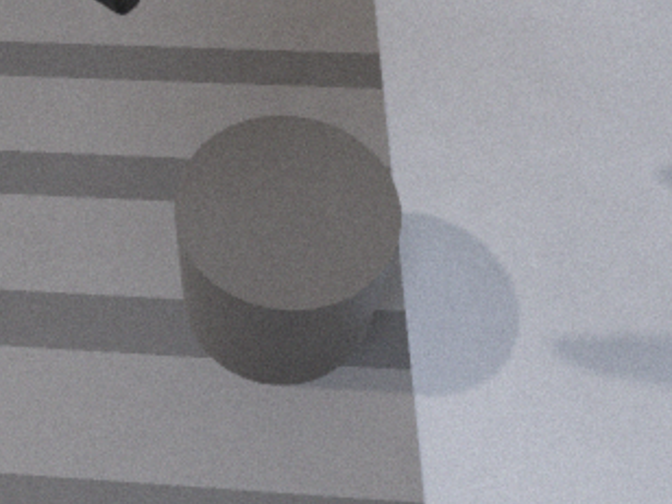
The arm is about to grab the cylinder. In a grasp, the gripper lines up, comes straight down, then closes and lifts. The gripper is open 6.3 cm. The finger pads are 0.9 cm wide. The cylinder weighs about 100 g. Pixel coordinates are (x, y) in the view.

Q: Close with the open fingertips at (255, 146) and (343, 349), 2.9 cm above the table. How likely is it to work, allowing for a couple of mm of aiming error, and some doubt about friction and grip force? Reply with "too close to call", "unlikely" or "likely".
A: likely
